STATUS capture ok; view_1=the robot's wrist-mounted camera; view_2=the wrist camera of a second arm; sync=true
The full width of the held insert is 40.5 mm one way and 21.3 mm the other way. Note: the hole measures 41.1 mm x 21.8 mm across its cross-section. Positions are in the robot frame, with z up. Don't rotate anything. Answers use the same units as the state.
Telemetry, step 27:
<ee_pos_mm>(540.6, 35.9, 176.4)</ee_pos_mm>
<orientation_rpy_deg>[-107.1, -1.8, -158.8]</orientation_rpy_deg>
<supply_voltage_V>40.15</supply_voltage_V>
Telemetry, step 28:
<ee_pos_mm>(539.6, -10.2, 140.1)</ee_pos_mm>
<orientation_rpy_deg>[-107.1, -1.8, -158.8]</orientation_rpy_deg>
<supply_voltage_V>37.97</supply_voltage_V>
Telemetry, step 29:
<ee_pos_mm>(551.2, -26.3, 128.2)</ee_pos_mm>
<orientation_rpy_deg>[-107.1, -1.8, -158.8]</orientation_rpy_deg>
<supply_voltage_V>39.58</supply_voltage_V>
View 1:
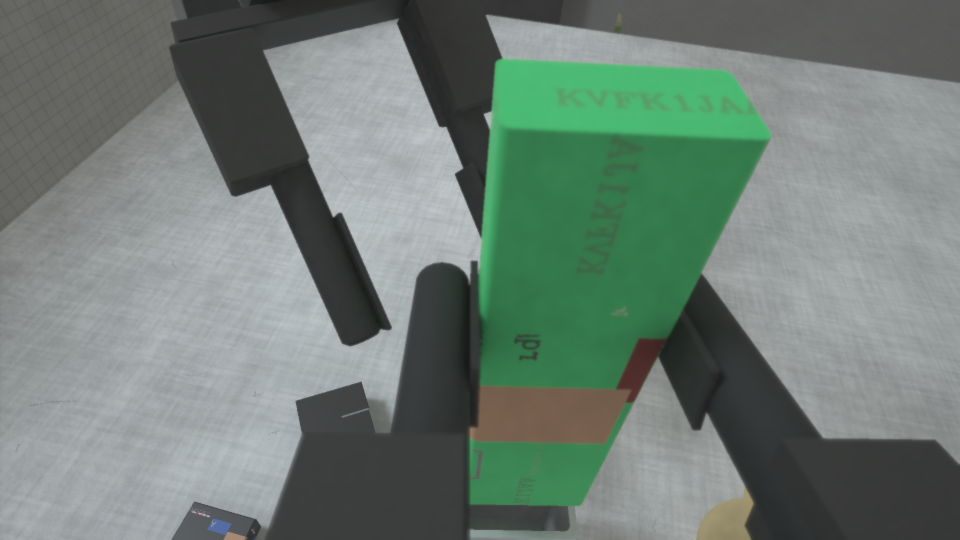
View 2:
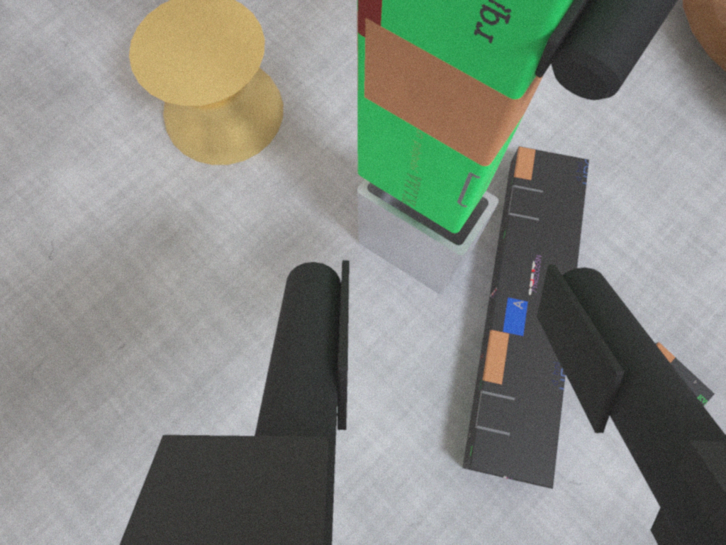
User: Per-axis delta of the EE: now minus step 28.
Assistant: (11.6, -16.1, -11.9)

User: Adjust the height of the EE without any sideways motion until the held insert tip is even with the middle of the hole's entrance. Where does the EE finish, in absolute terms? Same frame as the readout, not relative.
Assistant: (551.2, -26.3, 113.4)
